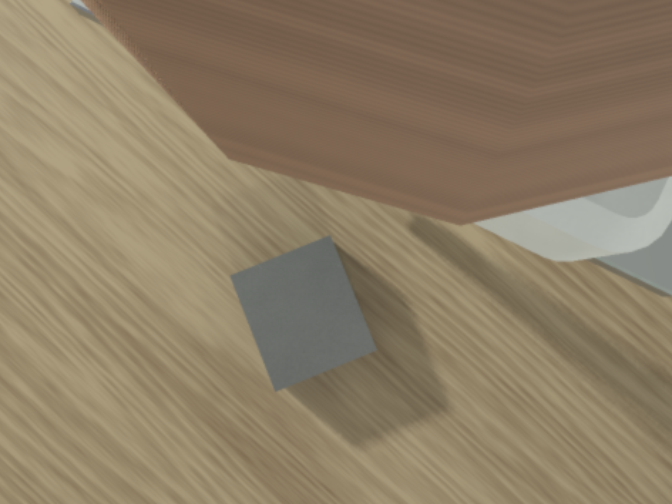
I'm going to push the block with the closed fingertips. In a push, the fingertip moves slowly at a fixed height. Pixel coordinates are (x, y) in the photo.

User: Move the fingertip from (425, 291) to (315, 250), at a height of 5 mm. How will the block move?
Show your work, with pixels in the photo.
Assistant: In the photo, it goes mostly left.
The center of mass is at (304, 312).
The push's line passes above the center of mass.
Pushing left, above the center of mass, turns it counterclockwise.
Answer: It slides, and turns counterclockwise by about 25° (seen from above).
